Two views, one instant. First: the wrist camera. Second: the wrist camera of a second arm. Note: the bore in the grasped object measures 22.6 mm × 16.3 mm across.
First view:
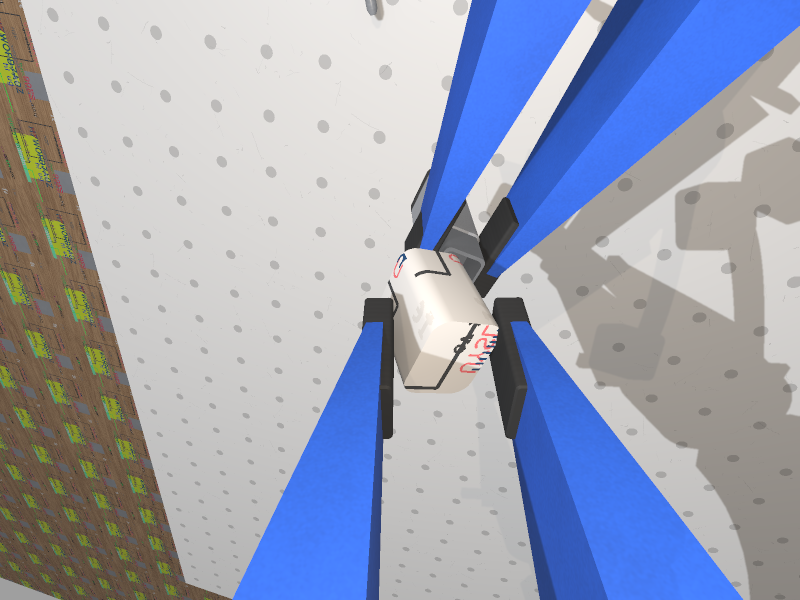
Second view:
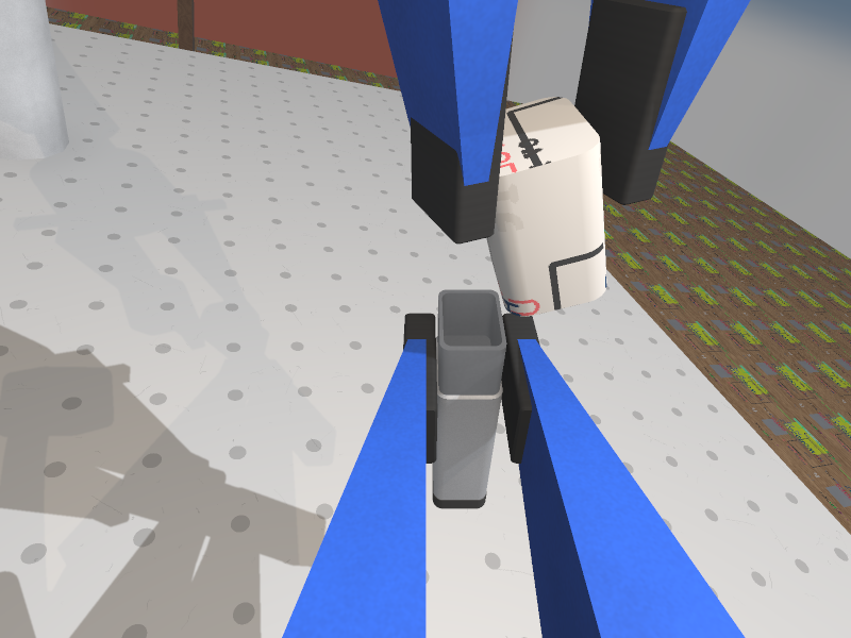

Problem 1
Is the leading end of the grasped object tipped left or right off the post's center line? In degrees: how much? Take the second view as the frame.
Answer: 15° right
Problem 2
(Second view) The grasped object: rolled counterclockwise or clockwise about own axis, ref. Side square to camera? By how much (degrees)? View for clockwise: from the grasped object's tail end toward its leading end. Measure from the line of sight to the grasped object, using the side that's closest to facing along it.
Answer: 8° counterclockwise
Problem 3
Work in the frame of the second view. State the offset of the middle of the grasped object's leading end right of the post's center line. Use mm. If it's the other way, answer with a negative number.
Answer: 15.0
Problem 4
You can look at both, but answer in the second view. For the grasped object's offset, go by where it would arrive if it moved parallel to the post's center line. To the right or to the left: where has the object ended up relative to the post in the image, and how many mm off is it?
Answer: To the right, 15.0 mm
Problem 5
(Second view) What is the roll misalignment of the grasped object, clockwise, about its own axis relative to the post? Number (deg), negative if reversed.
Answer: -4
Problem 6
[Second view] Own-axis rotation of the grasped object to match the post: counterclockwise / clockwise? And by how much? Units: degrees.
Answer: 4° clockwise
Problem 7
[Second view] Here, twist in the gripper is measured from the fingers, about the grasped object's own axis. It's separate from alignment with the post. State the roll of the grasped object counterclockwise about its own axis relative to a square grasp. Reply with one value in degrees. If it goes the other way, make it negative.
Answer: -22
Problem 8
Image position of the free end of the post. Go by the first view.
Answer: (452, 278)
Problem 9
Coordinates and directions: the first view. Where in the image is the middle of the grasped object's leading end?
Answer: (418, 285)
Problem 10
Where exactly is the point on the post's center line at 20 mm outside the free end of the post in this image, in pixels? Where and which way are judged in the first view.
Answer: (460, 312)
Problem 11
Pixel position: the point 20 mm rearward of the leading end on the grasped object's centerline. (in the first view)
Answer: (438, 330)
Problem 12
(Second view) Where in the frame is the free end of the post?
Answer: (470, 318)
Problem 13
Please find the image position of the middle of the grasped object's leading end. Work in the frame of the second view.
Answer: (544, 270)
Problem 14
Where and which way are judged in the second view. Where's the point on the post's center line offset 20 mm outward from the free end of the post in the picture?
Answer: (476, 249)
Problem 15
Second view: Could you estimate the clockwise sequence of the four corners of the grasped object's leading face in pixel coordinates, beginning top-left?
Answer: (488, 248), (574, 226), (614, 297), (508, 322)
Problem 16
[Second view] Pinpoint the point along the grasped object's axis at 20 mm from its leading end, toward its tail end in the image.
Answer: (532, 189)
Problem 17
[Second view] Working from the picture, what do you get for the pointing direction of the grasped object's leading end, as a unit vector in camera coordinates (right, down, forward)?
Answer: [0.27, 0.72, 0.64]
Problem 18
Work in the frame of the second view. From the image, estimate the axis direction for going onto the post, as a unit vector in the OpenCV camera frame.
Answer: [0.00, 0.74, 0.68]
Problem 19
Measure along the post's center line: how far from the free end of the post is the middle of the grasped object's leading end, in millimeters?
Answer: 15.5 mm
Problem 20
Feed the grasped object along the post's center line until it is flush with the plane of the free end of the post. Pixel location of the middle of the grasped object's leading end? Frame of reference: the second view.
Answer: (534, 322)
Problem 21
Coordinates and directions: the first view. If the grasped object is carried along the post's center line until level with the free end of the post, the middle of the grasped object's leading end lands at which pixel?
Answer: (415, 260)
